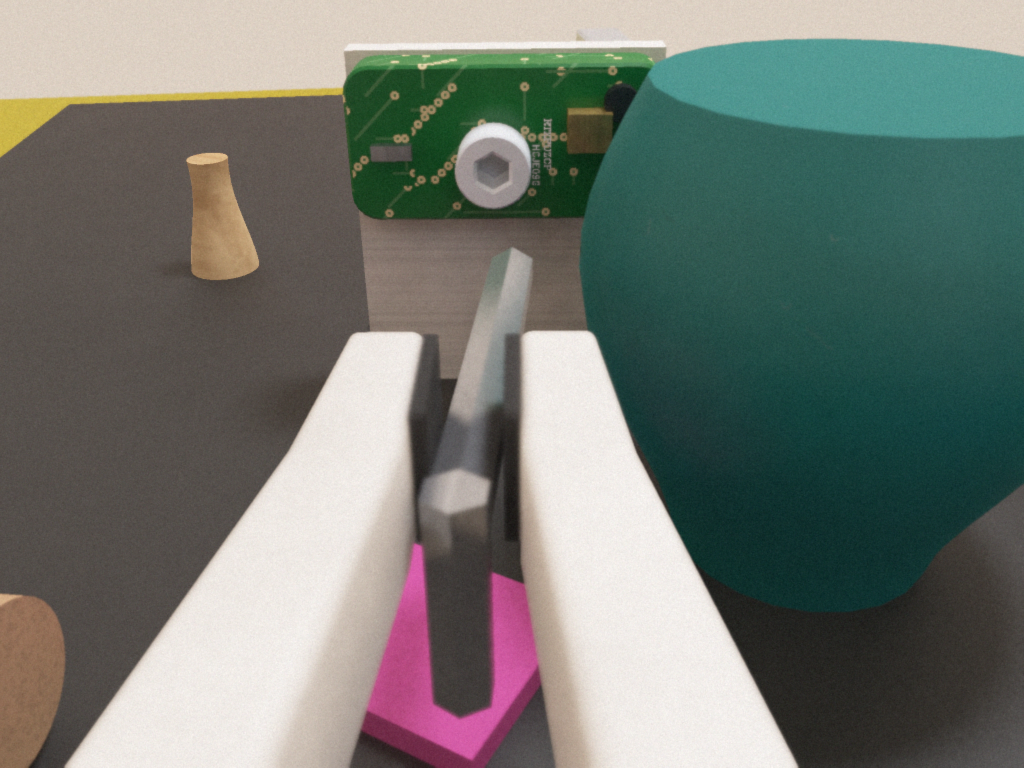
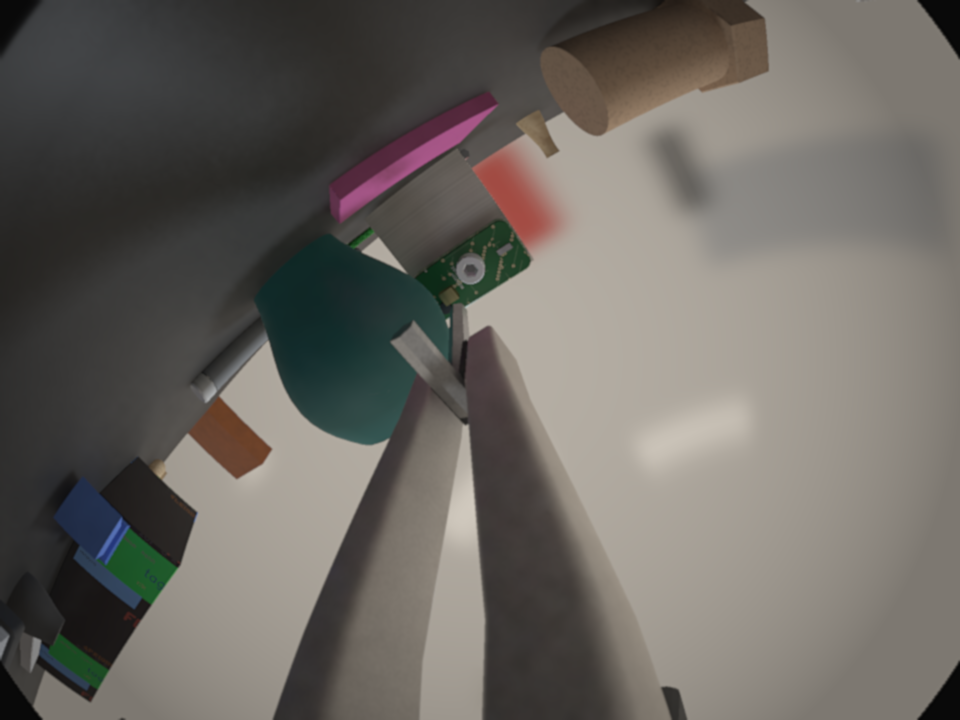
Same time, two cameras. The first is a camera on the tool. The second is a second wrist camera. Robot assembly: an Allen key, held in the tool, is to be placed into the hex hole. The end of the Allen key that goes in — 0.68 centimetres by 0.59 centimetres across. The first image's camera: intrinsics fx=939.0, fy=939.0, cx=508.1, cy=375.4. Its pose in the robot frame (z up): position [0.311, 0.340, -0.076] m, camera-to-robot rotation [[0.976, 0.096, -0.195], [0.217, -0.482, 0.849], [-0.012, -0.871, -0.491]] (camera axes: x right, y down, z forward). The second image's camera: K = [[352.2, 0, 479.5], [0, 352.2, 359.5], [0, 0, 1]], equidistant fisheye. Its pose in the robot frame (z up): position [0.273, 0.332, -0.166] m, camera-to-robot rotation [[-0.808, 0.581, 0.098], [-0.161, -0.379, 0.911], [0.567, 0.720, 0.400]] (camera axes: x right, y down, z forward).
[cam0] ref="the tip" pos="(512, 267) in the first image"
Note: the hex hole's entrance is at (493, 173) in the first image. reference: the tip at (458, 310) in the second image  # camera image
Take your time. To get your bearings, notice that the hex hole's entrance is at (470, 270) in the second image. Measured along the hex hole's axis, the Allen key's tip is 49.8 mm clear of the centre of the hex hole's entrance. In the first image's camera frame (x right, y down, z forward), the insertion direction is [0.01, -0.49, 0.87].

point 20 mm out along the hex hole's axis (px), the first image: (490, 207)
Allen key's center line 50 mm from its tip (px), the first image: (471, 451)
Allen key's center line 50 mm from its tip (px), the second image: (460, 373)
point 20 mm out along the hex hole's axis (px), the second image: (468, 281)
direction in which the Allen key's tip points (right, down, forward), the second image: [-0.06, -0.46, 0.88]
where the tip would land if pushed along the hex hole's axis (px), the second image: (464, 276)
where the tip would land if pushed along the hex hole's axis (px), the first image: (514, 167)
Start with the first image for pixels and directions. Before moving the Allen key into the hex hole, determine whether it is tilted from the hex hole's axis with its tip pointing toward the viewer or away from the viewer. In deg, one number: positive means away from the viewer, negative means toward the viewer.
1
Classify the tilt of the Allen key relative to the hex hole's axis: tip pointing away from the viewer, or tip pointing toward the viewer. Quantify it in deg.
away, 1°
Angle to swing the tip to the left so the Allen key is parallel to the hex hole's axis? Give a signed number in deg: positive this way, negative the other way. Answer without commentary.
4
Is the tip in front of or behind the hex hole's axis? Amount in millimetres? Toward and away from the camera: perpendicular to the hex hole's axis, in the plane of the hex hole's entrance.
in front, 1 mm
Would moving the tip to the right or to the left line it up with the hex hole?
left
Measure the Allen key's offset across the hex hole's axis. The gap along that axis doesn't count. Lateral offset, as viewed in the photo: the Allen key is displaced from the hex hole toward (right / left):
Right
